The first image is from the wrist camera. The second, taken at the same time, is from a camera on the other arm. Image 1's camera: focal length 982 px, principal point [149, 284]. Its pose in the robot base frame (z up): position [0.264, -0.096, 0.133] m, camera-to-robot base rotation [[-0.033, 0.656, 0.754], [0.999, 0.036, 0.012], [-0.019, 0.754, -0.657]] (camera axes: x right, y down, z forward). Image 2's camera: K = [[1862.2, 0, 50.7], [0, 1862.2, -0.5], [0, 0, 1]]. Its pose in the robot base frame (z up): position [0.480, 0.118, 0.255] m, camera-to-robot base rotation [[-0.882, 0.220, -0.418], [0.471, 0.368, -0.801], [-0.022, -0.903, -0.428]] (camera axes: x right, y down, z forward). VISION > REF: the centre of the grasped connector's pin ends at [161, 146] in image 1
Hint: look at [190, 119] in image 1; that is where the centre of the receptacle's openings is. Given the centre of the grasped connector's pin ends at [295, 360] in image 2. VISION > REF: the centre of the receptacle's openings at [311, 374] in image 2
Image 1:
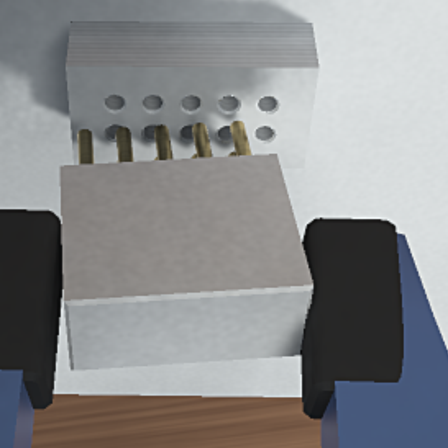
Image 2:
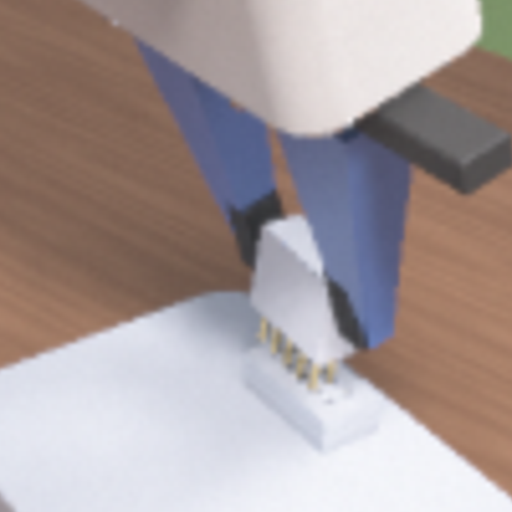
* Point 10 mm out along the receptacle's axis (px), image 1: [191, 194]
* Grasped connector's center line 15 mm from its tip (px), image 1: [177, 257]
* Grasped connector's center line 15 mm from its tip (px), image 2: [308, 289]
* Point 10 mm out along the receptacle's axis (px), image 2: [313, 325]
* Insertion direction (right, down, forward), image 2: [0.02, 0.90, 0.43]
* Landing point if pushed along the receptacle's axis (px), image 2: [294, 369]
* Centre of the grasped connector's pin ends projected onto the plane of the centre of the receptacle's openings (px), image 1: [161, 132]

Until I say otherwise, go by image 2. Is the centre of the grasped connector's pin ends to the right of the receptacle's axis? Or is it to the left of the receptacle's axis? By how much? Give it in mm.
2.9 mm left

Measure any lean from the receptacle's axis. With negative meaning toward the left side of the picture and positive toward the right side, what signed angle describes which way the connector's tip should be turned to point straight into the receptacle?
+6°

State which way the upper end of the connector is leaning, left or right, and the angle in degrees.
Right, 6 degrees

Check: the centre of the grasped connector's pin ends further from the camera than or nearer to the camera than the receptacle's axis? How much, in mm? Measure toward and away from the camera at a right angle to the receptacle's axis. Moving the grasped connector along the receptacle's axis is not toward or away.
1.1 mm further

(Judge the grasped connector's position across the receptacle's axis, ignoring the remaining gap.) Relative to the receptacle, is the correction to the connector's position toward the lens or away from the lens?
Toward the lens

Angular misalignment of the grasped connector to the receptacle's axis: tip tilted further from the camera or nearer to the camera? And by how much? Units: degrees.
2 deg further

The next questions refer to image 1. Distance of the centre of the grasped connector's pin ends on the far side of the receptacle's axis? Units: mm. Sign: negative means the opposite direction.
1.5

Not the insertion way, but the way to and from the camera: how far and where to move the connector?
1.5 mm closer to the camera
